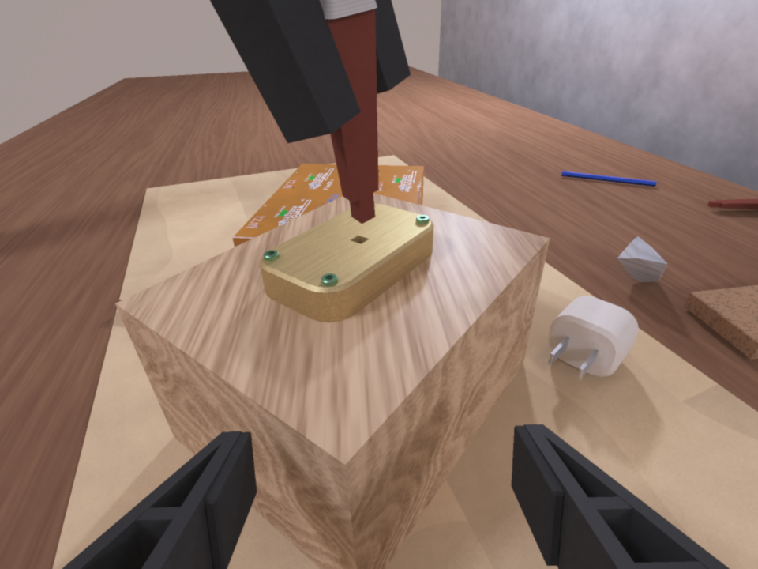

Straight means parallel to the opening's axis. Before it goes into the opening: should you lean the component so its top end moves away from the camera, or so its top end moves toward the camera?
away
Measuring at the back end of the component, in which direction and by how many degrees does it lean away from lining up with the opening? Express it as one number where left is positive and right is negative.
+3°
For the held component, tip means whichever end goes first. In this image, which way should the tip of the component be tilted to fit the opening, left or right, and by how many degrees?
Left, 3 degrees
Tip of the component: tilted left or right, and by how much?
Right by 3°
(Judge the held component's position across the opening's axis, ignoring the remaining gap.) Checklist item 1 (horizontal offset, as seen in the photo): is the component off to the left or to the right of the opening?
Right
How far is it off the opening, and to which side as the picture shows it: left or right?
1.3 mm to the right
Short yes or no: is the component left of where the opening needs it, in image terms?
No
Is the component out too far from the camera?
No
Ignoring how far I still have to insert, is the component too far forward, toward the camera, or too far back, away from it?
It's too far forward.
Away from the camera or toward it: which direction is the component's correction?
Away from the camera.
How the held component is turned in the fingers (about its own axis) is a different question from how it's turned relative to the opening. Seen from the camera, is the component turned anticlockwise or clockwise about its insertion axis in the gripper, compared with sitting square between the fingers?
Clockwise
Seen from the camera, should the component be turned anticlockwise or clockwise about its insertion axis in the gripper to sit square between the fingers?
Anticlockwise
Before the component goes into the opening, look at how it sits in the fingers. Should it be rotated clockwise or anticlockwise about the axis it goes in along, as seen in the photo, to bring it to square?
It should be rotated anticlockwise.
